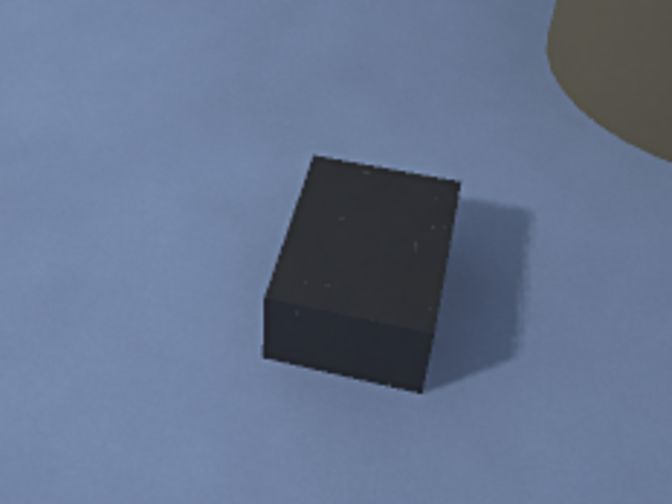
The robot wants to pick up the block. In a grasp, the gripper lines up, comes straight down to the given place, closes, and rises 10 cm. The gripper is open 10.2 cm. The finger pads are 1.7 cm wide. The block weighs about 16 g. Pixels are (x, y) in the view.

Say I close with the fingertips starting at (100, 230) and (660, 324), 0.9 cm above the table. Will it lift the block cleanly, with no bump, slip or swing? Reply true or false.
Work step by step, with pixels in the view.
Way in: clear.
The fingers overlap it by 0.8 cm from their tips.
Width at the pads: 2.8 cm
Once gripped, the pads press on it head-on.
Weight: about 16 g
Center of mass: (364, 267), 0.2 cm horizontally from the middle of where it's gripped
The pads can hold that.
Answer: true
